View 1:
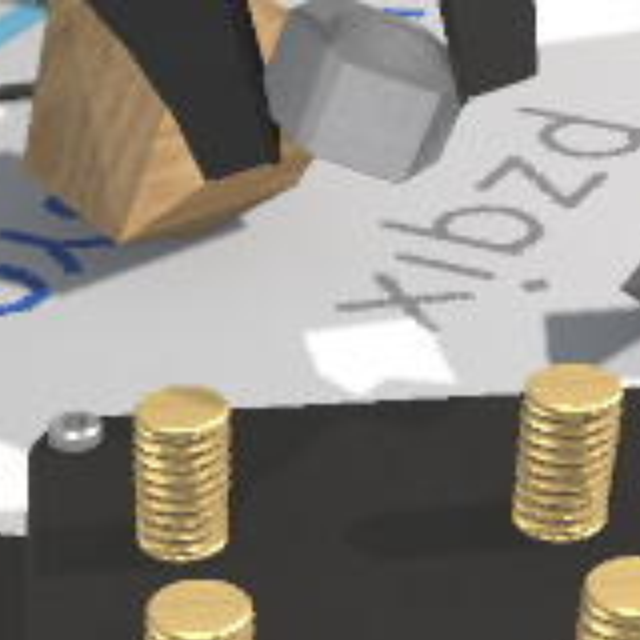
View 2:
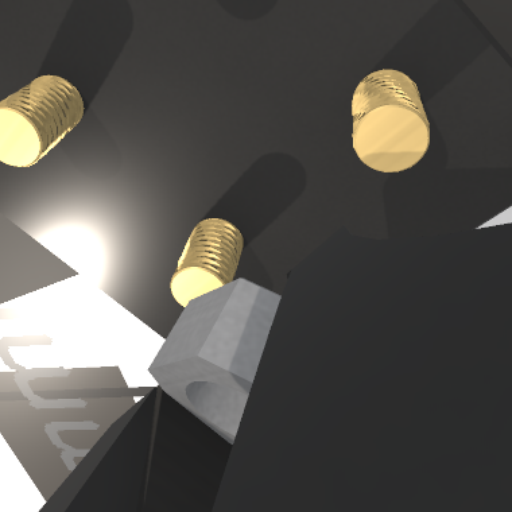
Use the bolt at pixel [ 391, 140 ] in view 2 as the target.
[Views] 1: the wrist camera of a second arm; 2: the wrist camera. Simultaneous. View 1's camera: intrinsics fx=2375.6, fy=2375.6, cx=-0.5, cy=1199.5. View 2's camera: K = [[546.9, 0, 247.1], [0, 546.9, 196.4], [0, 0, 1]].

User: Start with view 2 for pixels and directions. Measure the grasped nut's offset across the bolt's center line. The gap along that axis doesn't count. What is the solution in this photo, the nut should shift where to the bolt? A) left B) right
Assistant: B

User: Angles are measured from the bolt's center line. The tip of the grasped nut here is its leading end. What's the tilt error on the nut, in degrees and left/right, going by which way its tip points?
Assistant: 16° right

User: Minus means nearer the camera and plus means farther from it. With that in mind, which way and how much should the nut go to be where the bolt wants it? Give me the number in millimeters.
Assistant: -9.2 mm

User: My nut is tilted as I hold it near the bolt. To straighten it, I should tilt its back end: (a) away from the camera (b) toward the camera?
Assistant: b

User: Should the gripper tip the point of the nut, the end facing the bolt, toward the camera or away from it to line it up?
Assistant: Away from it

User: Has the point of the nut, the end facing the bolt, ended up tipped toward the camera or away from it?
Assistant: Toward the camera
